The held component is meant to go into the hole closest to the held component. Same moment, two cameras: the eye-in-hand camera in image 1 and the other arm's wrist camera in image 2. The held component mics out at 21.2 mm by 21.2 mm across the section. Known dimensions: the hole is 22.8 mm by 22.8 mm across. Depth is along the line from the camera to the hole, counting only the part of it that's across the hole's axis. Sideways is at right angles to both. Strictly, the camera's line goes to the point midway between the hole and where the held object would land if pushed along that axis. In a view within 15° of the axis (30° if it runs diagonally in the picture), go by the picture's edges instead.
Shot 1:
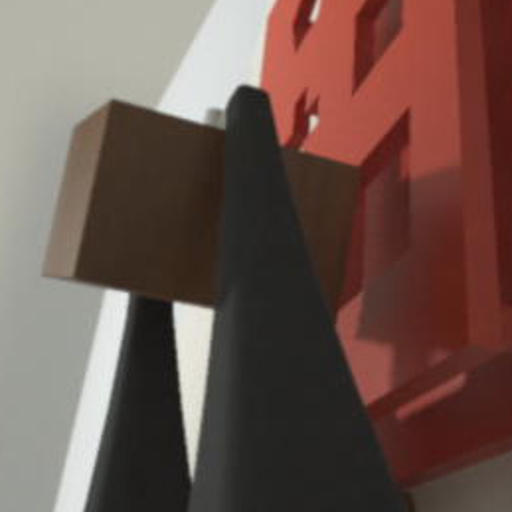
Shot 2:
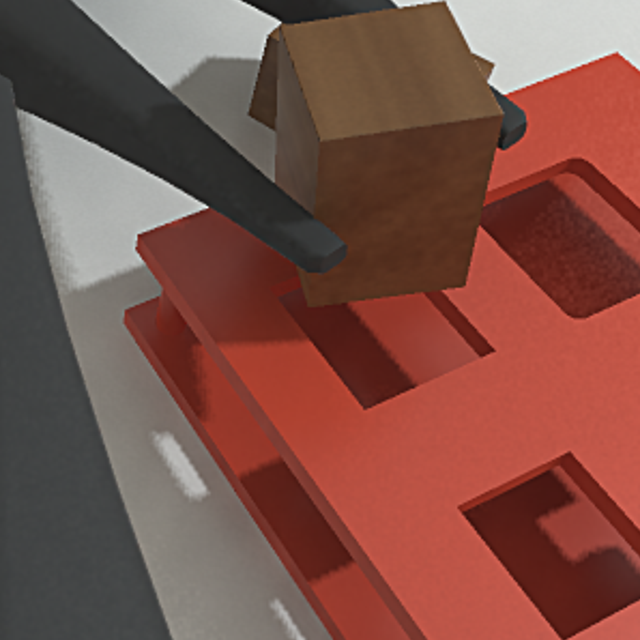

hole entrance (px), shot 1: (373, 211)
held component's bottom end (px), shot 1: (310, 249)
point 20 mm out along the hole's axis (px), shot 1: (241, 177)
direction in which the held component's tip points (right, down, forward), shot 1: [0.92, 0.23, 0.32]
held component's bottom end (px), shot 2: (364, 239)
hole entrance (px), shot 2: (379, 318)
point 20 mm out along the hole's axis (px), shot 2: (418, 233)
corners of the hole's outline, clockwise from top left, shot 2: (268, 287), (393, 236), (496, 351), (364, 410)
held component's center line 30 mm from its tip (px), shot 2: (382, 90)
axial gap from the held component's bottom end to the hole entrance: 8.9 mm
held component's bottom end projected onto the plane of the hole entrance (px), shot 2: (350, 275)
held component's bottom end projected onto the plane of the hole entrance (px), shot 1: (369, 264)

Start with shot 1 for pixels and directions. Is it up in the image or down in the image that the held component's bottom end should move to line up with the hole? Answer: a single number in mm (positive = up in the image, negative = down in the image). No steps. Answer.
7.4

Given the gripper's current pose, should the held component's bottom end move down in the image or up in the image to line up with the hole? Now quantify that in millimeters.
up, 7.4 mm

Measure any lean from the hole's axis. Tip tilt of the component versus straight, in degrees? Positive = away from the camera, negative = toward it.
+10°

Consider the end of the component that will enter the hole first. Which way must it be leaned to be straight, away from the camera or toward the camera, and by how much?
Toward the camera, 10°

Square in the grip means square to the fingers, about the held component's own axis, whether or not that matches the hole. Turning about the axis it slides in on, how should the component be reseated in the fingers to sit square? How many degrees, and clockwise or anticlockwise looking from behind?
30 degrees anticlockwise

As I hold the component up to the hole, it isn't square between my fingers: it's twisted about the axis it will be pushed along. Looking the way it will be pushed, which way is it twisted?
Clockwise

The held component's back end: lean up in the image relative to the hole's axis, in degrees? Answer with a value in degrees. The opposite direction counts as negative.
0

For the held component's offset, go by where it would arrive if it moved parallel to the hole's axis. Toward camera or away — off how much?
3.5 mm toward the camera.

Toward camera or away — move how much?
3.5 mm away from the camera.

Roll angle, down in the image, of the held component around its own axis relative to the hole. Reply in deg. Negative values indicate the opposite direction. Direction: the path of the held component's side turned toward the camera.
22

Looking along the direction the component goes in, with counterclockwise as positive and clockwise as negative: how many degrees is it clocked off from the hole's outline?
-22°
